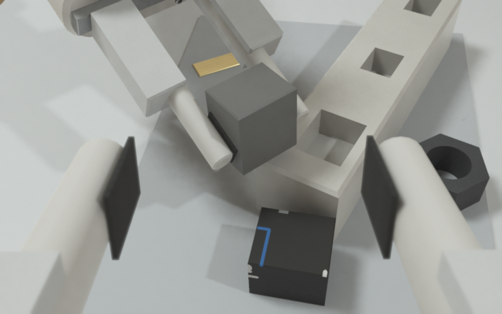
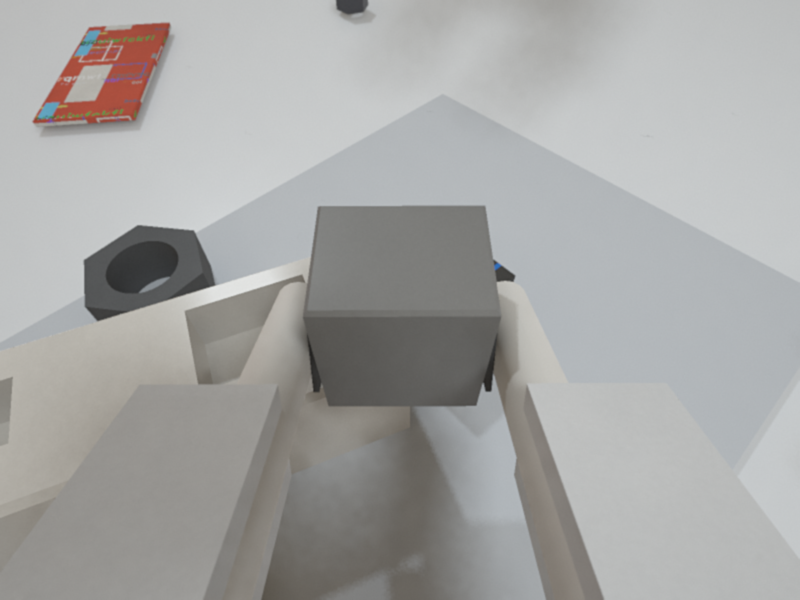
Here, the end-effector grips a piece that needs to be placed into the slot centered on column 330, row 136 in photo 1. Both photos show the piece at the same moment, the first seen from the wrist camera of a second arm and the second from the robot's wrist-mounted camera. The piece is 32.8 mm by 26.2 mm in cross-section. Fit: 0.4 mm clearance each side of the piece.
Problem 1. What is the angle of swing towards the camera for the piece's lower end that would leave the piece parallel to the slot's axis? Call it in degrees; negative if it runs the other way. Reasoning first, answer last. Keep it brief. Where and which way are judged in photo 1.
If it were straight, the piece would be seen about 44° from end-on
It's seen about 45° from end-on
Its tail end leans 45 - 44 = 1° away from the camera, so its lower end points towards the camera
Answer: -1

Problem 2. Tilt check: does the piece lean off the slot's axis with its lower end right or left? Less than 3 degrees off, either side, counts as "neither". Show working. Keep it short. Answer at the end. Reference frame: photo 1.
Lower end at (254, 146)
30 mm back along its center line: (251, 100)
If it were straight, that would be at (252, 100)
The difference has a component of 1.4 px left
At about 2.16 px/mm, that's 1.4 / 2.16 = 0.6 mm
Its tail end leans asin(0.6 / 30) = 1° that way, so its lower end points right
Answer: neither

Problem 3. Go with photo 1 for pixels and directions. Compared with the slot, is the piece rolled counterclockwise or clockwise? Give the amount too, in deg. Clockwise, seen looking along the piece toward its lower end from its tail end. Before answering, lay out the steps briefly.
Across its lower end, its midline runs from (229, 160) to (278, 132)
Matched to the slot, that would run from (238, 166) to (269, 126)
So it's rolled about 22° clockwise
Answer: 22 degrees clockwise

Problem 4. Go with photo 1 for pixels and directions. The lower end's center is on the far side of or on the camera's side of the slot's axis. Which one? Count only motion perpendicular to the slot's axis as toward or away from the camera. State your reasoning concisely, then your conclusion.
Photo 1: lower end at (254, 146), slot at (330, 136)
Photo 2: lower end at (402, 356), slot at (255, 328)
Let g be the gap along the axis, d the offset away from photo 1's camera, and s the offset to the right in photo 1
s ≈ -38.5 mm
In photo 1 it looks -8.4 mm out along the axis: 0.71 g + 0.7 d + 0.07 s = -8.4
In photo 2 it looks 28.3 mm across the axis (right is positive): -0.94 d - 0.35 s = 28.3
Solving: g = 7.5 mm, d = -15.8 mm
Answer: Camera's side
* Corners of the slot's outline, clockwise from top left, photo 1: (321, 109), (367, 125), (340, 166), (292, 147)
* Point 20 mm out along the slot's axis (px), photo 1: (333, 108)
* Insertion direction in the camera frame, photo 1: [0.03, 0.68, 0.73]
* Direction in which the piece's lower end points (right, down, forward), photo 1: [0.06, 0.69, 0.73]
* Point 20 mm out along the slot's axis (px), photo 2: (234, 280)
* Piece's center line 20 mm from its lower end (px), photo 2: (402, 308)
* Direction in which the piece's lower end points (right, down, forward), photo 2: [0.01, 0.59, 0.81]
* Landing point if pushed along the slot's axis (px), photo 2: (402, 371)
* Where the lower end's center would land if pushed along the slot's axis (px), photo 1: (254, 155)
